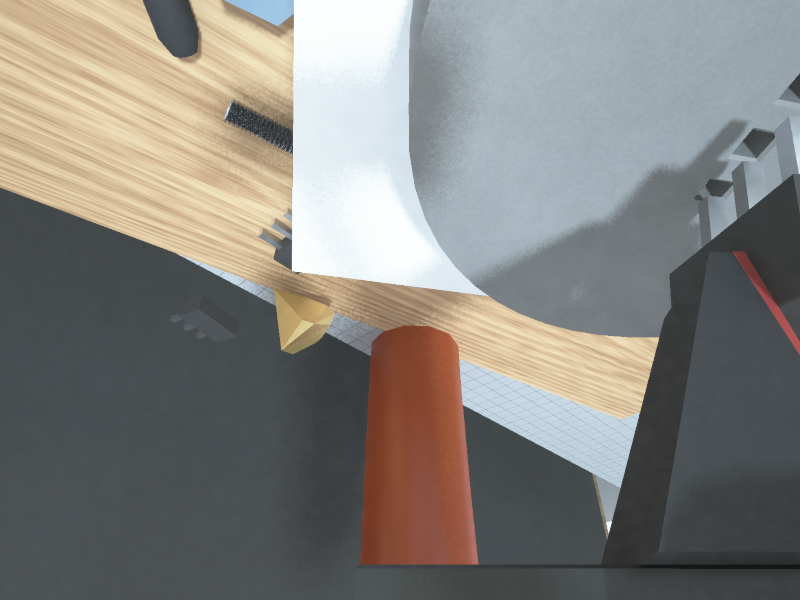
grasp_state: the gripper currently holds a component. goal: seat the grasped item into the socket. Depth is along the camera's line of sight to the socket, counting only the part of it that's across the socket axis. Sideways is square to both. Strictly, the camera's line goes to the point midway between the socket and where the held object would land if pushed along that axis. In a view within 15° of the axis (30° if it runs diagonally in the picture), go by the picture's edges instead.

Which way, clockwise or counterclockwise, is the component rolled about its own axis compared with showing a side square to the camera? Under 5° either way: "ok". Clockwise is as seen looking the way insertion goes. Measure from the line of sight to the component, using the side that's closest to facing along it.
Clockwise
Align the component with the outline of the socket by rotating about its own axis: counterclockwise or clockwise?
Clockwise
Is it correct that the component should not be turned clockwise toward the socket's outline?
No
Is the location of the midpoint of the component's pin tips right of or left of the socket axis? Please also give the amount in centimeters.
Left, 0.30 cm
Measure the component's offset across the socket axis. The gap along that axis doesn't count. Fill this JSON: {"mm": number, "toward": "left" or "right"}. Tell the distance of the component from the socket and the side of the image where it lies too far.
{"mm": 3.0, "toward": "left"}
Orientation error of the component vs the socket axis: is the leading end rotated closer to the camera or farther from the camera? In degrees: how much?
Closer, 7°
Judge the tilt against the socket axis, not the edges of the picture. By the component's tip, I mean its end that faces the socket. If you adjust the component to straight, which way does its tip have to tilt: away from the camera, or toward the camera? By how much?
Away from the camera, 7 degrees
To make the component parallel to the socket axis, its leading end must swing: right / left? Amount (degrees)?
Left, 18°
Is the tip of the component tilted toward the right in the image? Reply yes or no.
yes
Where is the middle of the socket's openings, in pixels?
(755, 146)
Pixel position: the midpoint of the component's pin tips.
(746, 167)
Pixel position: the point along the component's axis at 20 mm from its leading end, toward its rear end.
(759, 262)
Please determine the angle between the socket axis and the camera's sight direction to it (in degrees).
47°
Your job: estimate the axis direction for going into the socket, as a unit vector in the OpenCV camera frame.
[0.01, -0.79, 0.61]
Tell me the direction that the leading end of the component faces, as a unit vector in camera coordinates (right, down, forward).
[0.12, -0.93, 0.34]
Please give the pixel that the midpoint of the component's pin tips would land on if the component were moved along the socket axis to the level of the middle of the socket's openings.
(734, 149)
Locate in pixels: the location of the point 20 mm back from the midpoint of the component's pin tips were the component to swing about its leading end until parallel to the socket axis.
(797, 242)
